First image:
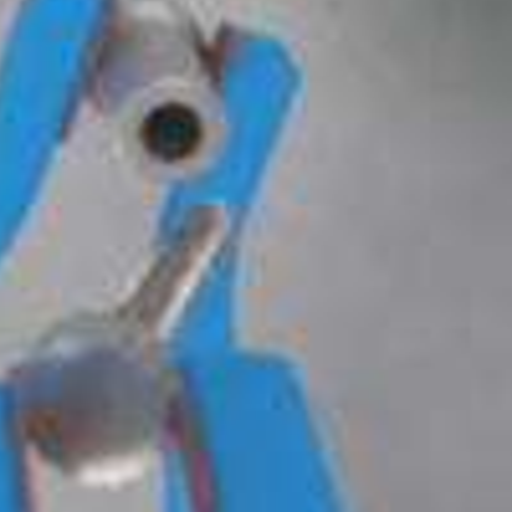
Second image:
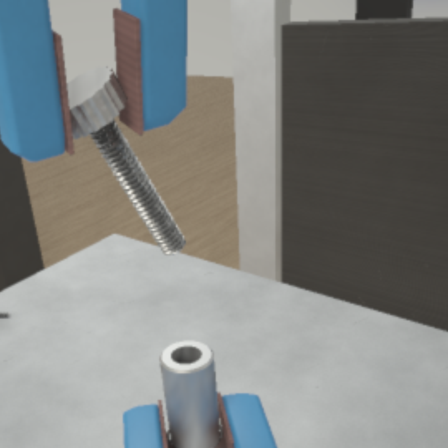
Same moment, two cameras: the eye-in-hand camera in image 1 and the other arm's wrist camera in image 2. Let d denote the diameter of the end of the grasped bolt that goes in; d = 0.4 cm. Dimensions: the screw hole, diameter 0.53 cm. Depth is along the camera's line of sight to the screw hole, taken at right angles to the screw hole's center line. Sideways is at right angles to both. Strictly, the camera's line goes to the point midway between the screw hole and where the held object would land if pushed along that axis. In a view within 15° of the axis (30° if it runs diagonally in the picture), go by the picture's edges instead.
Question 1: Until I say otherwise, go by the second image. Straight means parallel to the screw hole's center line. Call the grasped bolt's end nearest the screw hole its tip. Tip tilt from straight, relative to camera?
12° away from the camera.
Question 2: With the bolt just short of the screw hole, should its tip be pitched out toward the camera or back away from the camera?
Out toward the camera
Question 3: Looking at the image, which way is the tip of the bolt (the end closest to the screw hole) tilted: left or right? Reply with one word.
right
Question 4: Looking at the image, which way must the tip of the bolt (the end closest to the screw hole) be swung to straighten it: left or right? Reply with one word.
left
